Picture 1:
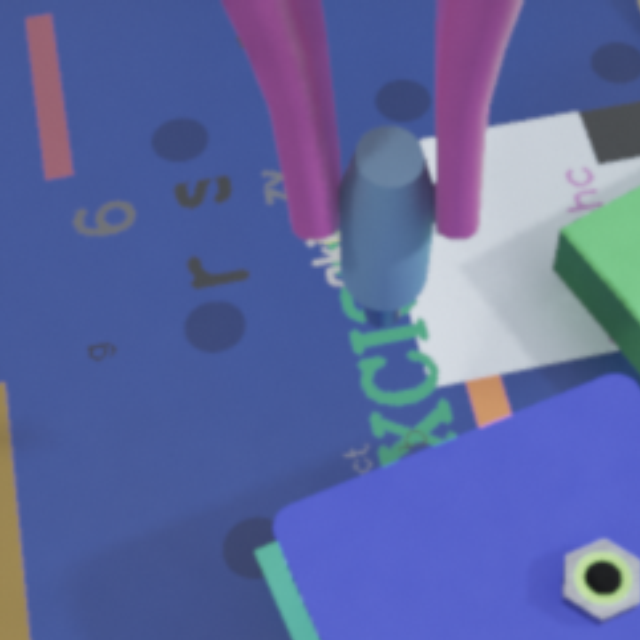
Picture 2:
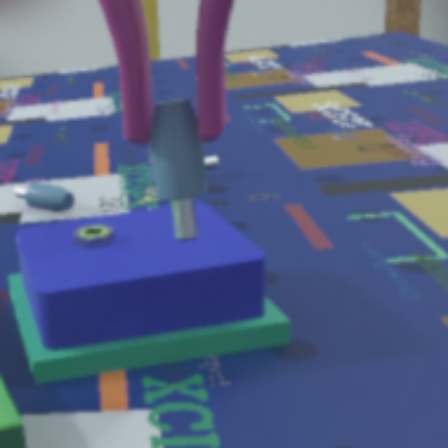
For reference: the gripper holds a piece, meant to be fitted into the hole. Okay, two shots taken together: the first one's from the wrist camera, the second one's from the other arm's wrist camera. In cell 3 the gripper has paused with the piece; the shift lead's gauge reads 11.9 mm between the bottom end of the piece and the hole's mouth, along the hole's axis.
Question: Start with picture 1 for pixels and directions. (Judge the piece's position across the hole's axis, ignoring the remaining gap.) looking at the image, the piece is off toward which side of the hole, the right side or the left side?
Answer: the left side
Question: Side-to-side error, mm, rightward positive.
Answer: -36.9 mm
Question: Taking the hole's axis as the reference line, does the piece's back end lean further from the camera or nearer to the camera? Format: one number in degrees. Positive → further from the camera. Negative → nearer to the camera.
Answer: -8
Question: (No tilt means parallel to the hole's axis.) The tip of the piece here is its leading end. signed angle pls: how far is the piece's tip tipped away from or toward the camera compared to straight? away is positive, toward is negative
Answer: +8°
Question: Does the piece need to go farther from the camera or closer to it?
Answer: Closer to the camera, by 32.3 mm.
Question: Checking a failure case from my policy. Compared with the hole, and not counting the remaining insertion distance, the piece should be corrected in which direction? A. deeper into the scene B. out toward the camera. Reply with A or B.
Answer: B
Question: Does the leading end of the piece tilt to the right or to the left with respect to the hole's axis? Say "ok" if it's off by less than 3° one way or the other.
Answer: Left
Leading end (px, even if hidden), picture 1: (381, 313)
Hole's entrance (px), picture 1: (603, 578)
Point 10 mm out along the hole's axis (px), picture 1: (616, 550)
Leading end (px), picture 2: (187, 239)
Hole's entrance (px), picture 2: (93, 231)
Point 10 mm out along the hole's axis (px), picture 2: (90, 200)
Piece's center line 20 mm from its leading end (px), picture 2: (178, 156)
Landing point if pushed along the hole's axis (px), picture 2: (188, 284)
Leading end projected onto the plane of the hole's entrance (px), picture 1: (385, 363)
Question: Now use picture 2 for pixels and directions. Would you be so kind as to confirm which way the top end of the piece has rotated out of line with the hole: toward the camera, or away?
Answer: Away
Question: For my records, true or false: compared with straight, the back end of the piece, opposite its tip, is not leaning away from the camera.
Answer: False
